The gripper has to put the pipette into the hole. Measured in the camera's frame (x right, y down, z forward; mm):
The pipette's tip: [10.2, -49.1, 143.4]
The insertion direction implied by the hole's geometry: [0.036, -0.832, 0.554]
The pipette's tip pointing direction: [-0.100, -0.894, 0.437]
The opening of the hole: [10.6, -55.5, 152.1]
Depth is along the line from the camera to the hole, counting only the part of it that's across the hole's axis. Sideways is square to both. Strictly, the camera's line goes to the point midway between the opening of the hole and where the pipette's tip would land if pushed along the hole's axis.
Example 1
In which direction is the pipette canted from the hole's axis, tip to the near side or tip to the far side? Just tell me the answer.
near side
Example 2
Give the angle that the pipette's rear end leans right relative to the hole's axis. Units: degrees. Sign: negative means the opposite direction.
7.3
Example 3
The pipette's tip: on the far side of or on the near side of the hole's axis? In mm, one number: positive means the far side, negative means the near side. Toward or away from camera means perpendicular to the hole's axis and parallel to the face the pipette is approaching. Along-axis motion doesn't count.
-3.7
